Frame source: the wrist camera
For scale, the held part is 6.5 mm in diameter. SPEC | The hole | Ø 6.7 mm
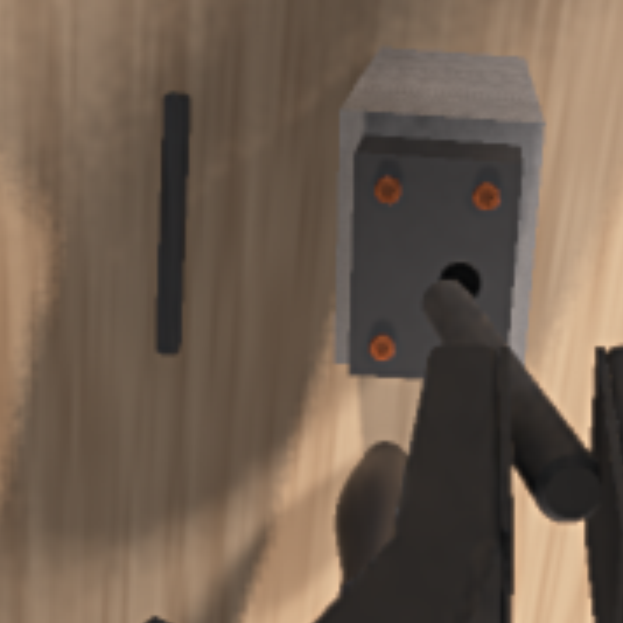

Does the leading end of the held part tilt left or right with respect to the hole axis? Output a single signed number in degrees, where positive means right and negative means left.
-11

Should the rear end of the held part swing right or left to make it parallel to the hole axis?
Left

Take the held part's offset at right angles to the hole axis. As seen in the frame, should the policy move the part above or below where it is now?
Below

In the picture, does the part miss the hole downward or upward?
It misses upward in the picture.

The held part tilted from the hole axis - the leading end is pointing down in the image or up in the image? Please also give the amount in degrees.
Down, 2 deg

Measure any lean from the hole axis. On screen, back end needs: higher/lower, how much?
Lower, 2°

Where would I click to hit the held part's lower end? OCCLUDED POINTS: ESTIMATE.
(445, 302)

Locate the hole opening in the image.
(459, 282)

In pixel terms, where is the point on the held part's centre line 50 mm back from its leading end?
(531, 430)

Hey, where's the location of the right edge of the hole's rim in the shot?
(480, 282)

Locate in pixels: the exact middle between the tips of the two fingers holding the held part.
(548, 446)

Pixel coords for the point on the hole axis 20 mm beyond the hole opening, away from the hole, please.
(457, 320)

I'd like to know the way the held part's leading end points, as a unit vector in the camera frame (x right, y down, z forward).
[-0.19, -0.33, 0.92]

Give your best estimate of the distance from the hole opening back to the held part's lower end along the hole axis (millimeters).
38.8 mm

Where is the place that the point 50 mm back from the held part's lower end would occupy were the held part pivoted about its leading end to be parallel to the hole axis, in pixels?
(433, 454)
